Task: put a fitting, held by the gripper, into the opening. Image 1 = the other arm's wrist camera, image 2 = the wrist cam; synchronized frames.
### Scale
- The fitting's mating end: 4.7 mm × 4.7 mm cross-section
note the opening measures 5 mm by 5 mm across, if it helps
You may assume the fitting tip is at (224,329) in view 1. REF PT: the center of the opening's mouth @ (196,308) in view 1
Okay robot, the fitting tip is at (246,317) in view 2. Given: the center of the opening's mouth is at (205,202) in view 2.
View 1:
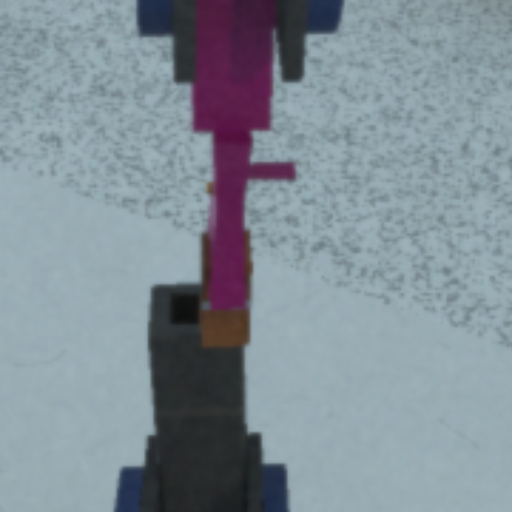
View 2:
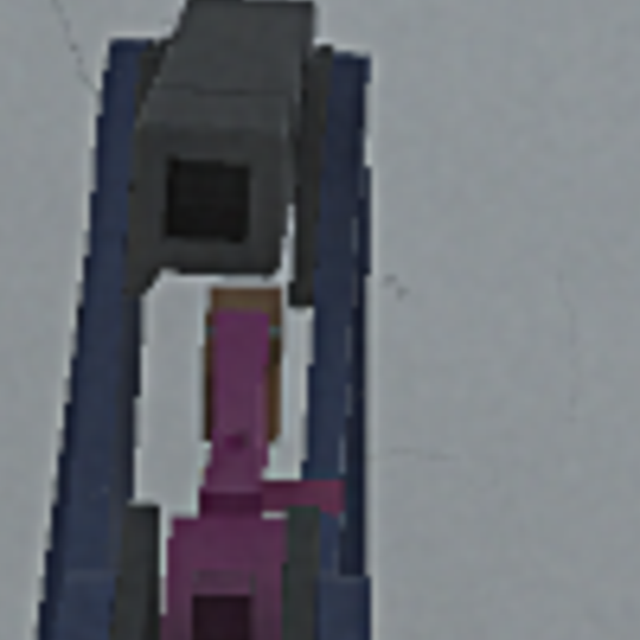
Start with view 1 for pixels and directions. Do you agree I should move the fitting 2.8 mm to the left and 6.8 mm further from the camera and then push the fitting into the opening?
Not yet. Swing the fitting's rear end 2° to the left and 12° further from the camera, pivoting on its tip. Turn it 3° clockwise, as seen from its rear end. Then make that move, and slide it straight in.

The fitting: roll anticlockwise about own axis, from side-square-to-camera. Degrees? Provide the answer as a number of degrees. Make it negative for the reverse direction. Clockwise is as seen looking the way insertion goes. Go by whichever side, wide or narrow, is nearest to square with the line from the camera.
4

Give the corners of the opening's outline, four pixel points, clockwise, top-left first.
(172,294), (220,293), (219,321), (171,322)

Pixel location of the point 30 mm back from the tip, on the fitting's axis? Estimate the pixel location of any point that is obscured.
(229,96)

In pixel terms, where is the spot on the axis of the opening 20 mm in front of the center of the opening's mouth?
(187,140)

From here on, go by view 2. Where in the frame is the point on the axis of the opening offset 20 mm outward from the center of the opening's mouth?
(179,293)

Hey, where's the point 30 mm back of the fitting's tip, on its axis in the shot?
(229,579)

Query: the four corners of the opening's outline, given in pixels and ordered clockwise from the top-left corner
(168,161), (247,167), (243,243), (164,238)

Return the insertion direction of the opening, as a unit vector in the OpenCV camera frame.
[0.06, -0.23, 0.97]

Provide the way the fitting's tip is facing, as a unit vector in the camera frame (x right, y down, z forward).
[0.02, -0.42, 0.91]

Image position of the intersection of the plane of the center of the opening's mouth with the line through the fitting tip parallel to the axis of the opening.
(248,307)

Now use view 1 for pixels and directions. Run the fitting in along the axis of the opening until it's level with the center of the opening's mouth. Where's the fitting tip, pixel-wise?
(225,346)
